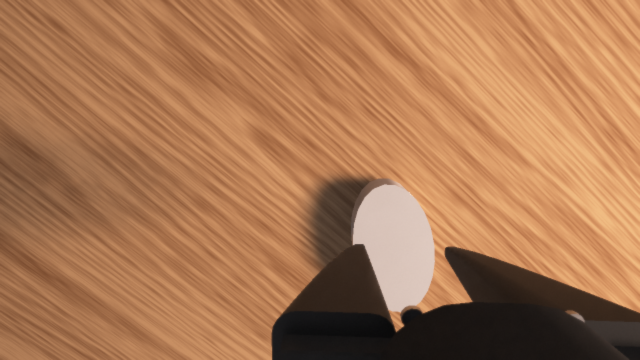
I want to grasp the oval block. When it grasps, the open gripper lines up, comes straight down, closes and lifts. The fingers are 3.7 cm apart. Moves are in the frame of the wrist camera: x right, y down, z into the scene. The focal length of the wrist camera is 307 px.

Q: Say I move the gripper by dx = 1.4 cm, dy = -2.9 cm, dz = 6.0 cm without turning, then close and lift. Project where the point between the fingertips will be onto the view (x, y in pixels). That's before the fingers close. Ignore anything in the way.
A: (400, 185)

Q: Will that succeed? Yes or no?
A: No

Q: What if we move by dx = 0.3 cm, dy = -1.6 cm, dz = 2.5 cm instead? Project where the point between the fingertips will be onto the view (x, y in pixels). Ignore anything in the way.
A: (397, 209)

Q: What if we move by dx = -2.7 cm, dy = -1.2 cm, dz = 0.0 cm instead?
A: (345, 224)

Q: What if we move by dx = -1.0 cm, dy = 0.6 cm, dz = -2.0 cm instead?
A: (393, 276)

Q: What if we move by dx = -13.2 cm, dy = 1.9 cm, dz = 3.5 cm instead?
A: (159, 269)
